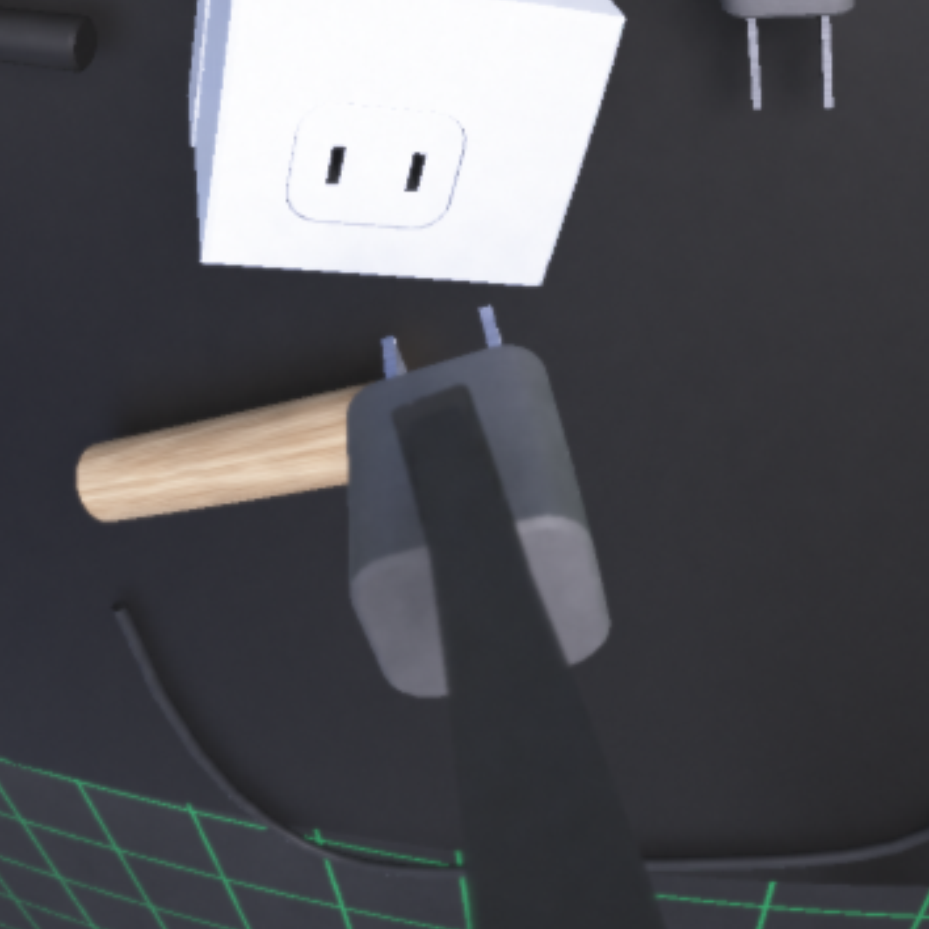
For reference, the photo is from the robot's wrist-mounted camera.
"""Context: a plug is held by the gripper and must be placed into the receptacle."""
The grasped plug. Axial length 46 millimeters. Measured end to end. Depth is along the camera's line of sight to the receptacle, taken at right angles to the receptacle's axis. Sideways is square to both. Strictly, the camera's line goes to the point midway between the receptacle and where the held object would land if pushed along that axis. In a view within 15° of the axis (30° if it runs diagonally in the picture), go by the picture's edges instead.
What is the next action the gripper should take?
Tilt the plug's rear end 4° to the right and 9° further from the camera, pivoting on its tip. Roll it 29° clockwise, as seen from its rear end. Move the plug 2.1 mm to the left and 0.9 mm nearer to the camera. Then slide it straight in.

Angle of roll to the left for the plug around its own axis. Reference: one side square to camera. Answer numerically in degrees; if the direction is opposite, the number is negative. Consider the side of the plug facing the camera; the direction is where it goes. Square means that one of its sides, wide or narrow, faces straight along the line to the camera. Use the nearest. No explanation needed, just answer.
7

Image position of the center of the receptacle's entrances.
(376, 168)

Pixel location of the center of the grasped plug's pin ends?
(442, 340)

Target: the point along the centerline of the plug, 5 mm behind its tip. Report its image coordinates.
(446, 363)

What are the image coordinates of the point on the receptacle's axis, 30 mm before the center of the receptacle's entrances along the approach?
(411, 291)

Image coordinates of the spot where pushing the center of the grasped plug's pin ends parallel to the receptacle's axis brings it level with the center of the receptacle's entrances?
(390, 169)

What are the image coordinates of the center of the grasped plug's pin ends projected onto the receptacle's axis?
(425, 340)

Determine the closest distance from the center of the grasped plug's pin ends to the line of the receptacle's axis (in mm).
2.3
